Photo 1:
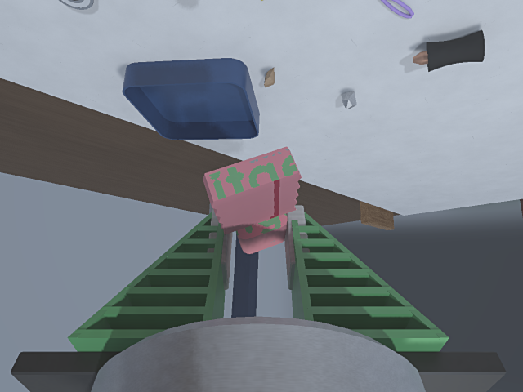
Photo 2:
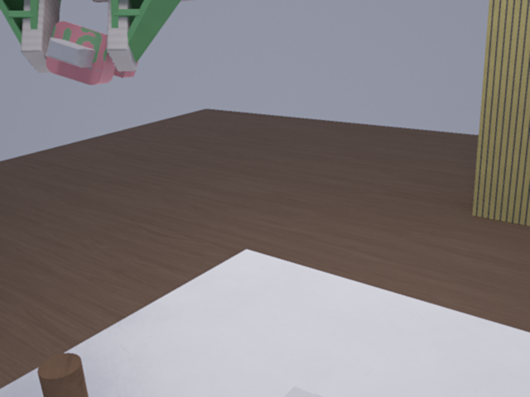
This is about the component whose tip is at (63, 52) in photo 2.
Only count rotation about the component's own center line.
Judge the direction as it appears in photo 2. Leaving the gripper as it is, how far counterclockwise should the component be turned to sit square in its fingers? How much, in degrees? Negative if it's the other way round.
19

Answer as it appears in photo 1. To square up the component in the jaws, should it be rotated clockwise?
Yes

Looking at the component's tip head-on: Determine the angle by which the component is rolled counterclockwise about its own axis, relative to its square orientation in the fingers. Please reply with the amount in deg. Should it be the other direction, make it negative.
-19
